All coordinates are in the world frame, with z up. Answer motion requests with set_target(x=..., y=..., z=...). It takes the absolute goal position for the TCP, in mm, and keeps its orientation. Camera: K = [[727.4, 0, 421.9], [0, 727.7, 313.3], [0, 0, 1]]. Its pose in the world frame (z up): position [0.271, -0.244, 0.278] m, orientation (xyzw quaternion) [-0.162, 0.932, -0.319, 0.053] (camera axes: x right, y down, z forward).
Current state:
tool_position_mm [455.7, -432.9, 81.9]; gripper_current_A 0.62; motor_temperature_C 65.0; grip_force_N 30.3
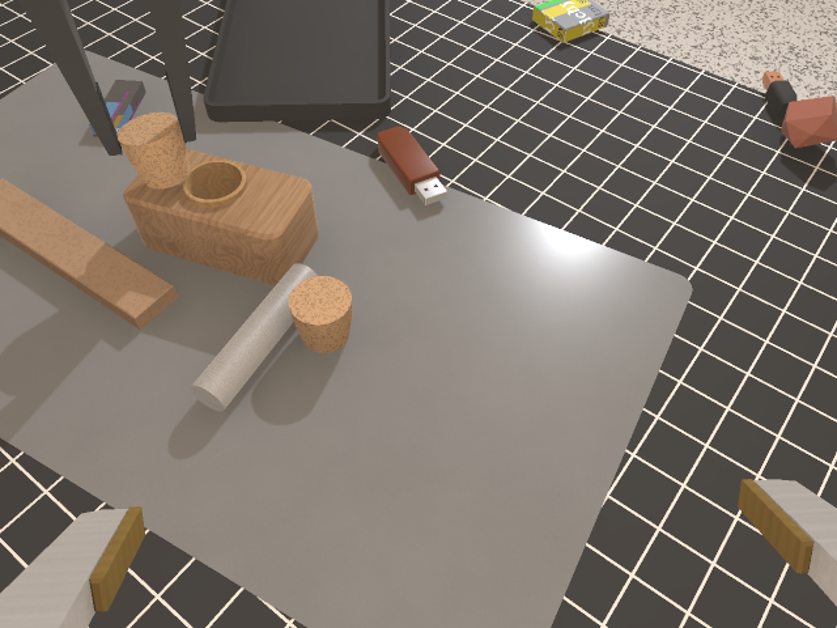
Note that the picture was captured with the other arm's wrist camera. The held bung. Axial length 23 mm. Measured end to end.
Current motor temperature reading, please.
65.0 C
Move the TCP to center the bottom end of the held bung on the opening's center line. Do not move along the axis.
set_target(x=437.0, y=-438.5, z=81.9)
